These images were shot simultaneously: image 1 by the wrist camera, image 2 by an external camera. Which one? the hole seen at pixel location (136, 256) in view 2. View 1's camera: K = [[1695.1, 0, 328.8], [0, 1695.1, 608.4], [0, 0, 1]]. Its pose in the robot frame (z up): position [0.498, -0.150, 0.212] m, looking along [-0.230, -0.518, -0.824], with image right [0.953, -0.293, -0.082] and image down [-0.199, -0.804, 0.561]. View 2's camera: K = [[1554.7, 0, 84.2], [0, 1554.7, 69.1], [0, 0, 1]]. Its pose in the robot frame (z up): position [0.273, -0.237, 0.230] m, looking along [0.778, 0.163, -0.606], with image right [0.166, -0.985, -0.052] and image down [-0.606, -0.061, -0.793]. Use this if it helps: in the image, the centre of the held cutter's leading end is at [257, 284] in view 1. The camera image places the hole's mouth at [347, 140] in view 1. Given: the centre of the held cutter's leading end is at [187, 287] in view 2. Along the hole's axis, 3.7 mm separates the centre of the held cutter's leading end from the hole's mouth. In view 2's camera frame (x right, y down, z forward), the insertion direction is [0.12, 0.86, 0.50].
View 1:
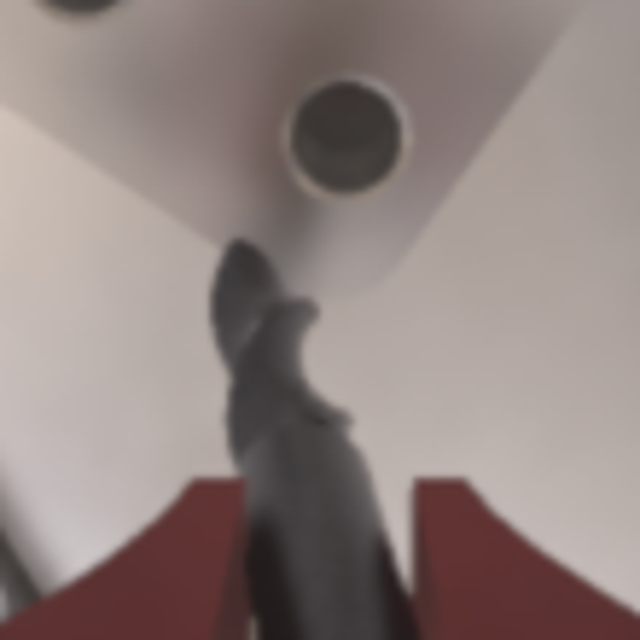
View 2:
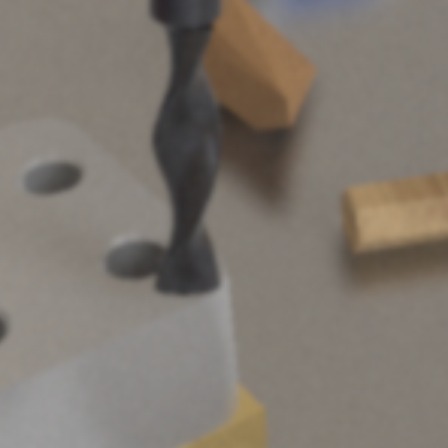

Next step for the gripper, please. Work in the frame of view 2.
Swing the held cutter's rear end 5° left and 4° towards the camera, pivoting on its leading end. Move the held cutter 8 mm left and 15 mm away from the camera. Then guide it straight in.
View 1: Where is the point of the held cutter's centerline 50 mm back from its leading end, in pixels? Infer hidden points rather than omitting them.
[302, 486]
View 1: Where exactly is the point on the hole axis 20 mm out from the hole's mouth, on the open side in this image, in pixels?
[349, 185]
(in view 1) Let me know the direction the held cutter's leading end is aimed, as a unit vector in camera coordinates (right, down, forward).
[-0.11, -0.49, 0.86]
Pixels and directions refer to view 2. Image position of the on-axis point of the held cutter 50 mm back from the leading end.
[185, 12]
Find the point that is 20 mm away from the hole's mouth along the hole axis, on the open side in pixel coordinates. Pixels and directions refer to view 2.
[124, 162]
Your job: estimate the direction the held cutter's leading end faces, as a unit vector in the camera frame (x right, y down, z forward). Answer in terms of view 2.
[0.03, 0.90, 0.43]
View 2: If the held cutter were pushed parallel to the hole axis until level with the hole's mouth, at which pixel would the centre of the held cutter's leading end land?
[189, 305]
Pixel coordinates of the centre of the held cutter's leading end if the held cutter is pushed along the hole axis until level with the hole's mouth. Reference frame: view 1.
[259, 274]
